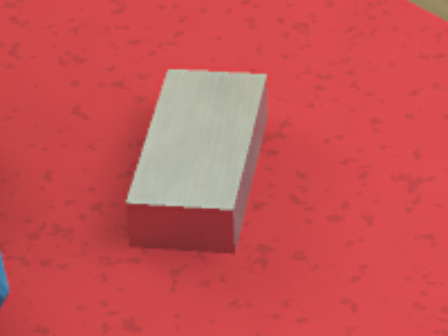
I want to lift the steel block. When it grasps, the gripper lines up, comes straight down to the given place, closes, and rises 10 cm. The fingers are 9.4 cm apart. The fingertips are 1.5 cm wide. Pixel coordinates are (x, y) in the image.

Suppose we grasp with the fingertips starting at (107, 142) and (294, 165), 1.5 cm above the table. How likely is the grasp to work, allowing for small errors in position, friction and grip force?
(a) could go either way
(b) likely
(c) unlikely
b
